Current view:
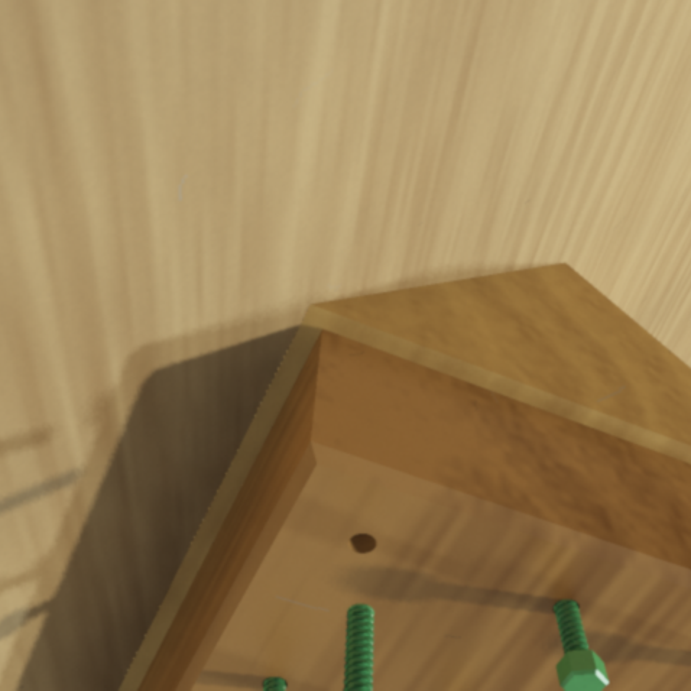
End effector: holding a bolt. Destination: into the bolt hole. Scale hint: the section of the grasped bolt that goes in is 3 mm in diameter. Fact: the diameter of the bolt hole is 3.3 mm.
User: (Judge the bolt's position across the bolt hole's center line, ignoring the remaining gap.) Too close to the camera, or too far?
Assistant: Too far.

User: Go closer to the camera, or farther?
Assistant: Closer.
